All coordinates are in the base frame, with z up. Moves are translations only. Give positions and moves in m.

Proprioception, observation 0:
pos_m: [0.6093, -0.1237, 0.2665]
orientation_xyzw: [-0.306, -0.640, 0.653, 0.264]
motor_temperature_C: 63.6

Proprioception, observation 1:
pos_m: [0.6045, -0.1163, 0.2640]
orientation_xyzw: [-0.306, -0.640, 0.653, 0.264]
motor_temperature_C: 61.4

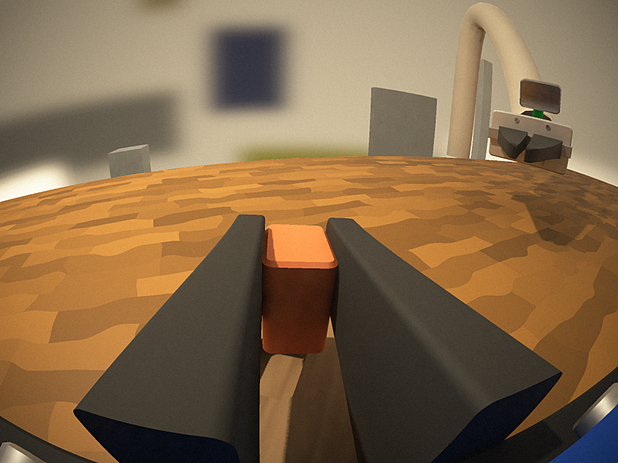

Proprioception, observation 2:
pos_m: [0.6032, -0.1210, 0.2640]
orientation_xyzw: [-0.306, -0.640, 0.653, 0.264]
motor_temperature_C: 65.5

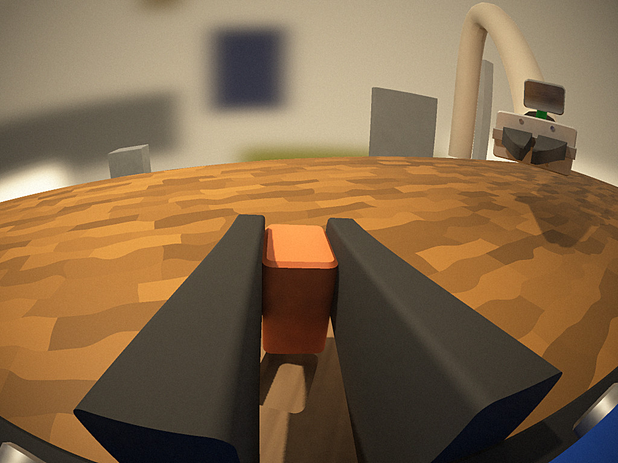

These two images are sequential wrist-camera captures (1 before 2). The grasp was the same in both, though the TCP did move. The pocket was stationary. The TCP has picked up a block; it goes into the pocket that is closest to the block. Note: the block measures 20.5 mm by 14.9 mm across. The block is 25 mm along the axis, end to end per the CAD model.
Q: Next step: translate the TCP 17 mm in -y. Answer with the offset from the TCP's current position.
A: [0.0000, -0.0170, 0.0000]

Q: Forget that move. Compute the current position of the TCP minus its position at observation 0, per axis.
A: [-0.0061, 0.0027, -0.0025]

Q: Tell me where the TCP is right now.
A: [0.6032, -0.1210, 0.2640]

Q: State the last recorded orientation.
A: [-0.306, -0.640, 0.653, 0.264]
